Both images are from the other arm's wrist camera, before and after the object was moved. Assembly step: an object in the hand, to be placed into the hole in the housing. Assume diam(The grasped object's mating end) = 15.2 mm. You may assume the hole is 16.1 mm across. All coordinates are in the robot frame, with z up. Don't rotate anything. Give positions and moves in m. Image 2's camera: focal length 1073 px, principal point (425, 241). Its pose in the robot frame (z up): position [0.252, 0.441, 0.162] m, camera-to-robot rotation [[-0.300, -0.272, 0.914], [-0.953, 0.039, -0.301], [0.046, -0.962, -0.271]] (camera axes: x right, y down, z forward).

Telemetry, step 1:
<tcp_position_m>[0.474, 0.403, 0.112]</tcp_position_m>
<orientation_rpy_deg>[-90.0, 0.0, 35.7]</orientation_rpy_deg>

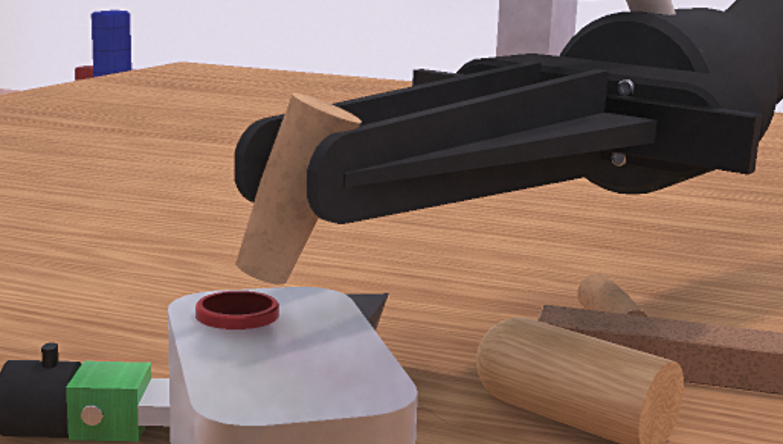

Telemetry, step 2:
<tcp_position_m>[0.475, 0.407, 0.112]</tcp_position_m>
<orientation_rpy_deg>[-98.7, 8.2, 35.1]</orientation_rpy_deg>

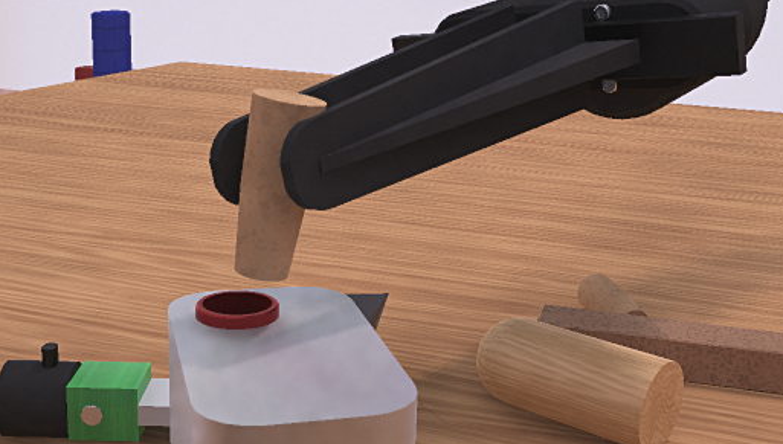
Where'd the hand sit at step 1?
[0.474, 0.403, 0.112]

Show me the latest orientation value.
[-98.7, 8.2, 35.1]
